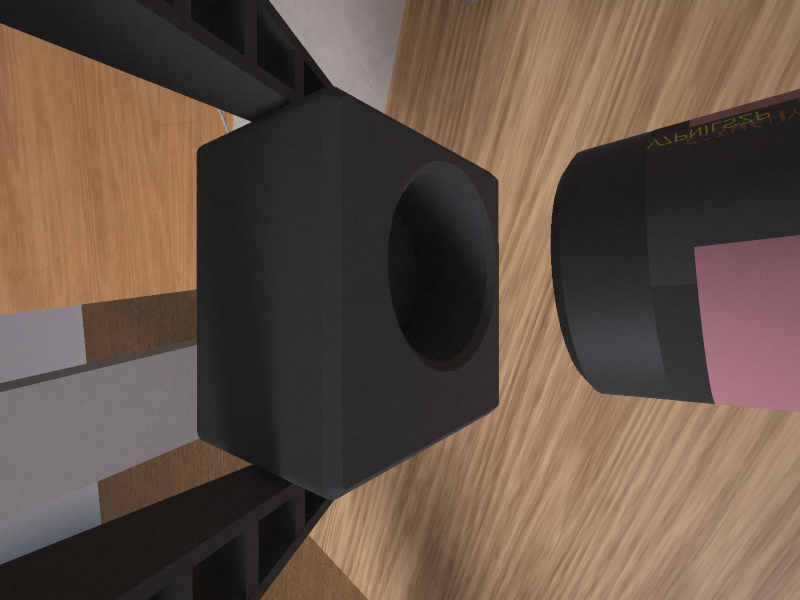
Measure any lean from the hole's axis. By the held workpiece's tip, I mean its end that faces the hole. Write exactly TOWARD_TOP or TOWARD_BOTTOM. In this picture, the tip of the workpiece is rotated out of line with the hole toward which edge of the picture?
TOWARD_BOTTOM
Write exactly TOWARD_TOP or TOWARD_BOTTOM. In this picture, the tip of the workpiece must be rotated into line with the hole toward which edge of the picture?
TOWARD_TOP
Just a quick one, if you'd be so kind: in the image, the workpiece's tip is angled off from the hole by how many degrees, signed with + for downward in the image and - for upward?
+4°
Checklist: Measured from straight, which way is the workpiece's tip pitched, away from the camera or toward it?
The tip is pitched 2° away from the camera.
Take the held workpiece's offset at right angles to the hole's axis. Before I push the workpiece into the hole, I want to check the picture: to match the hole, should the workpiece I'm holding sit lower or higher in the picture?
higher
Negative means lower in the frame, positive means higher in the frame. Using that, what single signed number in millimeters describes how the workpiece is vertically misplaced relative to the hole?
-2.2 mm
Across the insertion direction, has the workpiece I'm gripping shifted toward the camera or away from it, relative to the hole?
It has shifted toward the camera.
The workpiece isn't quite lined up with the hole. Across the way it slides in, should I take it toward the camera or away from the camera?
away
